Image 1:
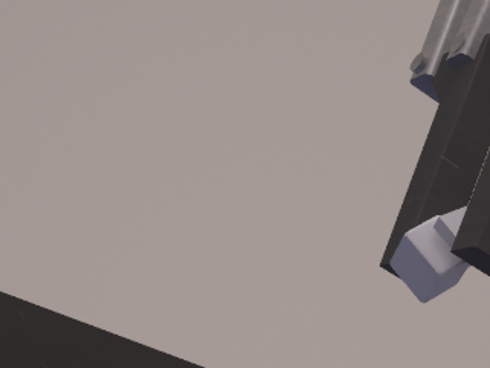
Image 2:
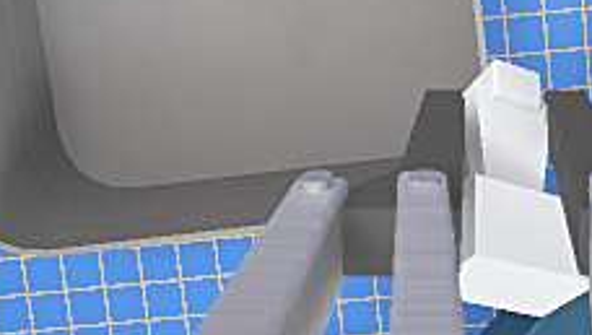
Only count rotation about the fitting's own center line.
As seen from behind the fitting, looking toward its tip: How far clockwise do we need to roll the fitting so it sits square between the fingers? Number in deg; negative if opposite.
-29
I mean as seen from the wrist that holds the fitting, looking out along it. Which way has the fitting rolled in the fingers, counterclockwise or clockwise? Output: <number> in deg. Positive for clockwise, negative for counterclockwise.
29
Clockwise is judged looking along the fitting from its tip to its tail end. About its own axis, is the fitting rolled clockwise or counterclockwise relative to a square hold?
counterclockwise
